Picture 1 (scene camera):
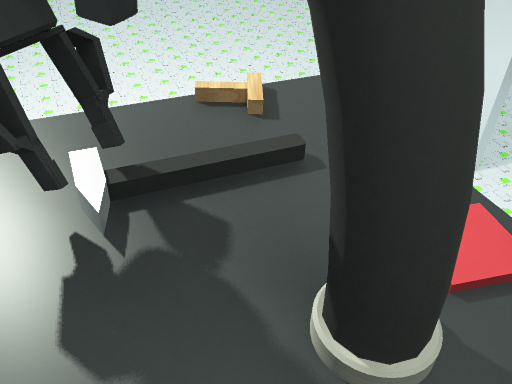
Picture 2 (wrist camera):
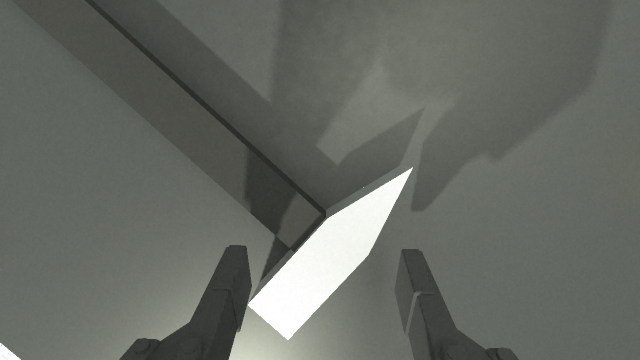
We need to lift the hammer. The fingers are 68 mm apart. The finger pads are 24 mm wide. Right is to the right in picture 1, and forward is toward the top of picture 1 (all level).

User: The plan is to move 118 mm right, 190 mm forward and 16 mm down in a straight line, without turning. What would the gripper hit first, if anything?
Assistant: The hammer
